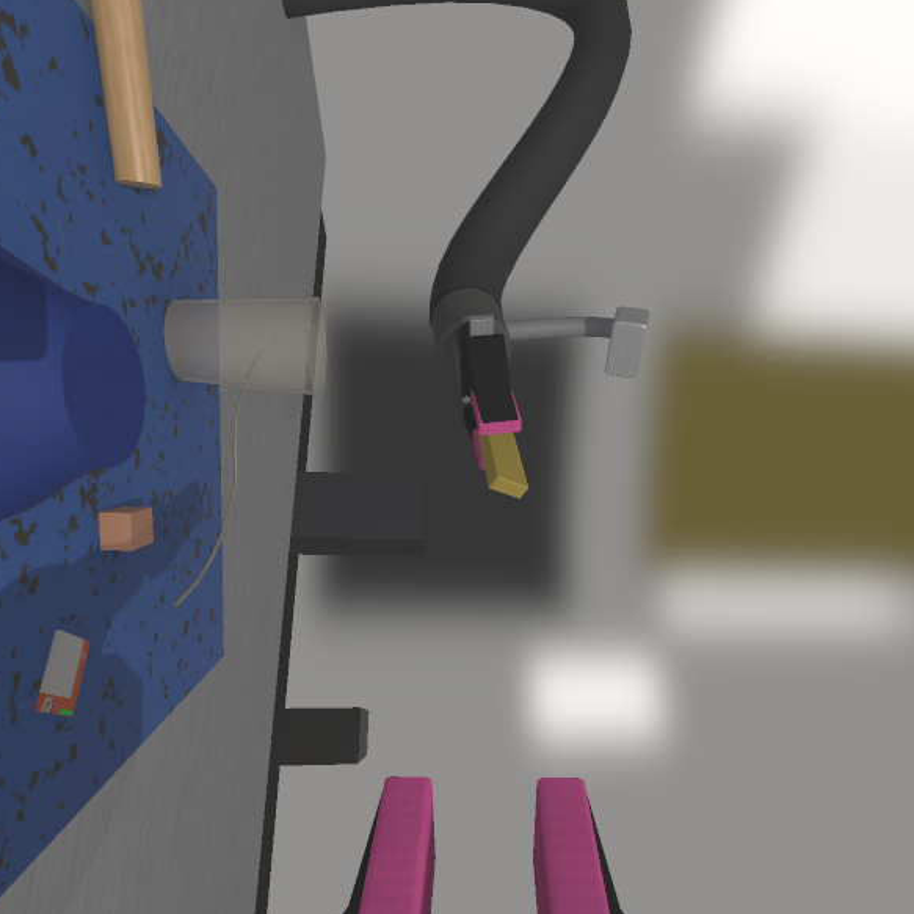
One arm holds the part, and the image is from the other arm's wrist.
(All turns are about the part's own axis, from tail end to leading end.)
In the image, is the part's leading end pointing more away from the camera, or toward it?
toward
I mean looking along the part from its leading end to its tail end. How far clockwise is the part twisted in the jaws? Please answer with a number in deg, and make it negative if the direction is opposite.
+31
